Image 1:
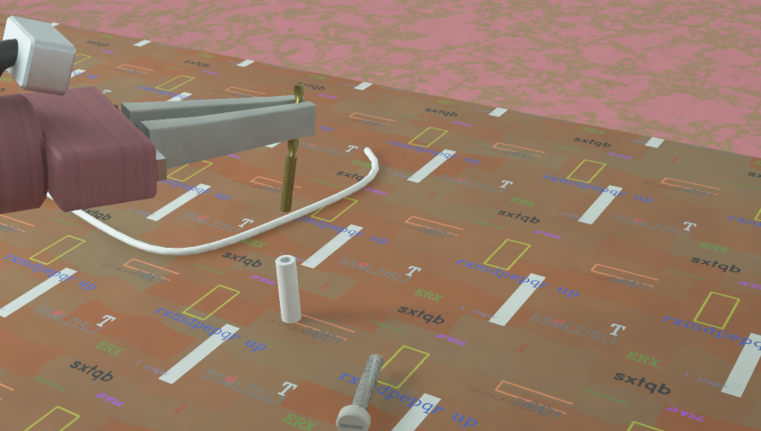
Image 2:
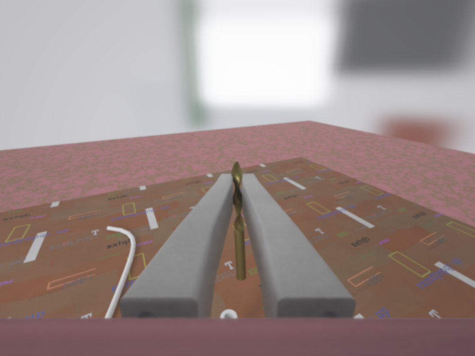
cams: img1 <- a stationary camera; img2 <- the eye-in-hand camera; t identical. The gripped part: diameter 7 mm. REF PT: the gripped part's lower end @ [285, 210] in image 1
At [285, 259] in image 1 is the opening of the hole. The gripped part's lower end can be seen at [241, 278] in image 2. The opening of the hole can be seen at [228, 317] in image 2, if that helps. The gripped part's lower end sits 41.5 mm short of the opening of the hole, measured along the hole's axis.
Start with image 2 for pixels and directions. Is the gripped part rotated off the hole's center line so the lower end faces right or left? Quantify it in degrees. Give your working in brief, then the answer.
Lower end at [241, 278]
50 mm back along its center line: [238, 209]
If it were straight, that would be at [241, 217]
The difference has a component of 3.2 px left
At about 1.56 px/mm, that's 3.2 / 1.56 = 2.1 mm
Its top leans asin(2.1 / 50) = 2° that way, so its lower end points right
Answer: 2 deg right
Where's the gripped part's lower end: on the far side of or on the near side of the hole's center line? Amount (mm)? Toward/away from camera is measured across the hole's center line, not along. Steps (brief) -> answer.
Image 2: lower end at [241, 278], hole at [228, 317]
Image 1: lower end at [285, 210], hole at [285, 259]
Let g be the gap along the axis, d the offset away from image 2's camera, and s the offset to the right in image 2
s ≈ 9.3 mm
In image 2 it looks 22.7 mm out along the axis: 0.57 g + 0.82 d - 0.03 s = 22.7
In image 1 it looks 31.0 mm out along the axis: 0.86 g + 0.21 d - 0.47 s = 31.0
Solving: g = 41.3 mm, d = -0.7 mm
Answer: 0.7 mm to the near side
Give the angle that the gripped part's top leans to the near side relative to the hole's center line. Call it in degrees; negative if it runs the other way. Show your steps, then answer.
If it were straight, the gripped part would be seen about 43° from end-on
It's seen about 56° from end-on
Its top leans 56 - 43 = 13° to the far side, so its lower end points to the near side
Answer: -13
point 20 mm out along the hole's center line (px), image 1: [282, 233]
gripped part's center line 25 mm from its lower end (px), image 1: [289, 173]
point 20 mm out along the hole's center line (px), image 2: [228, 298]
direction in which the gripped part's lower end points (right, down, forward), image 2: [0.04, 0.99, 0.16]
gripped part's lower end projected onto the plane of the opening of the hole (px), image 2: [240, 318]
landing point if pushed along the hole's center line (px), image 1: [290, 266]
